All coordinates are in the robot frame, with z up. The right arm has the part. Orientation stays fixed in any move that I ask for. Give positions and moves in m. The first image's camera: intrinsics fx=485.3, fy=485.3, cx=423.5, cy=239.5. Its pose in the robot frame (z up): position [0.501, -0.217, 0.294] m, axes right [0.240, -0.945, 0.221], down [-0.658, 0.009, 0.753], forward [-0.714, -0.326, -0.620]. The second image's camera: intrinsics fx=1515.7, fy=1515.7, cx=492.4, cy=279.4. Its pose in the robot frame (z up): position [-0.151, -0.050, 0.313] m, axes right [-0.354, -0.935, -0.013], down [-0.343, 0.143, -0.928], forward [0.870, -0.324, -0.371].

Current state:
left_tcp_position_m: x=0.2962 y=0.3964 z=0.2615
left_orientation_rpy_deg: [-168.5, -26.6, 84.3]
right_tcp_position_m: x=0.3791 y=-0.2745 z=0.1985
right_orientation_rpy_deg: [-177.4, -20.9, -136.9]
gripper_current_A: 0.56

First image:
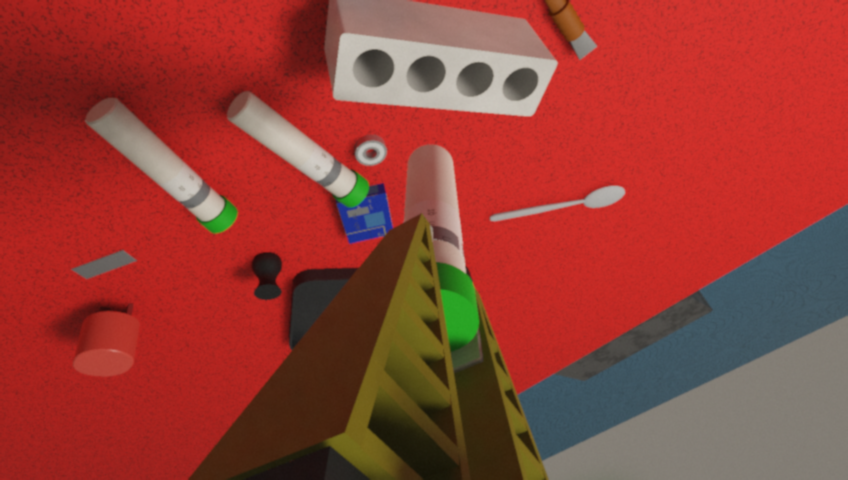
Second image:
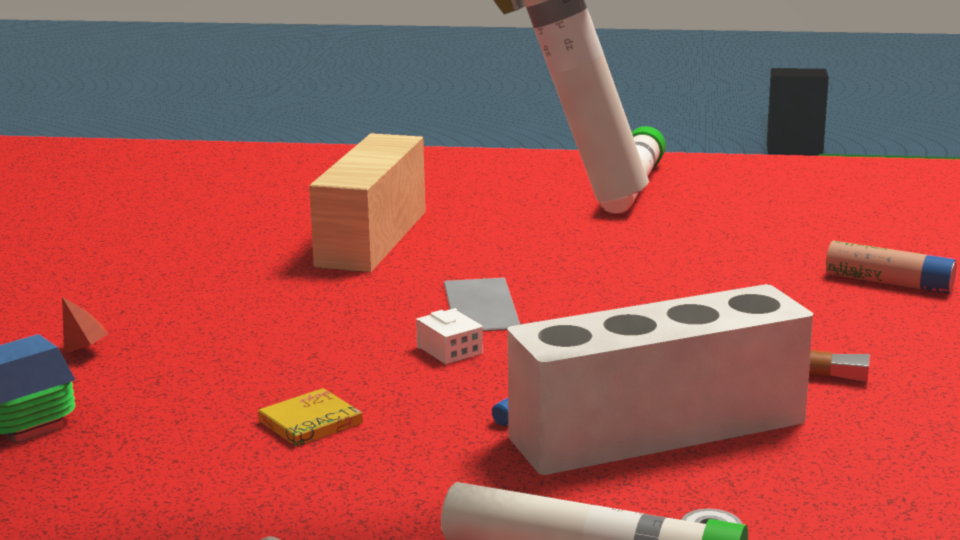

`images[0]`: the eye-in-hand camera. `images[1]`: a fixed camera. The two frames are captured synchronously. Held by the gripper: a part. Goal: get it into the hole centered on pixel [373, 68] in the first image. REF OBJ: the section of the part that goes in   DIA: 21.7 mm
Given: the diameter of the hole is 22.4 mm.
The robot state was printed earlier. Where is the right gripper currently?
x=0.3791 y=-0.2745 z=0.1985

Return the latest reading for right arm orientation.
[-177.4, -20.9, -136.9]

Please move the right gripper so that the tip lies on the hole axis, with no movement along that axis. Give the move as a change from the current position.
x=0.0115 y=0.0196 z=0.0000

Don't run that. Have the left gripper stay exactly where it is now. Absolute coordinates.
x=0.2962 y=0.3964 z=0.2615
